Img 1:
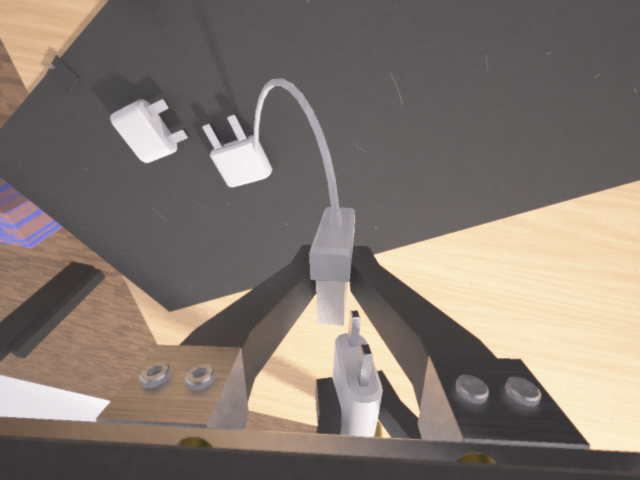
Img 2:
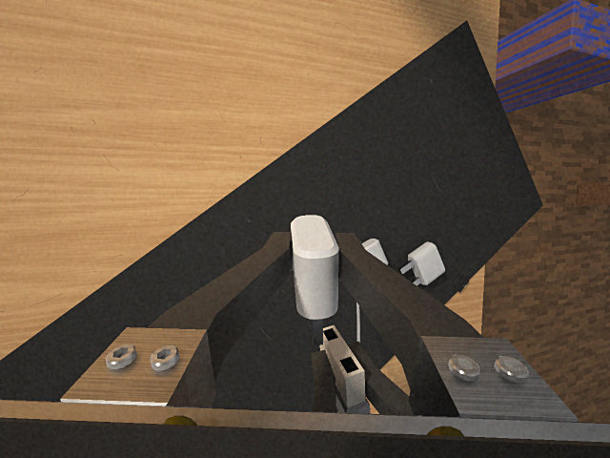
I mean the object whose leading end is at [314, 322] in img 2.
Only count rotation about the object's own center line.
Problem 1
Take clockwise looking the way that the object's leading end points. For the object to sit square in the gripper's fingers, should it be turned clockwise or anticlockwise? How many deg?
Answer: 7.2° clockwise
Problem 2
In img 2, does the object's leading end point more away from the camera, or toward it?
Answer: Away
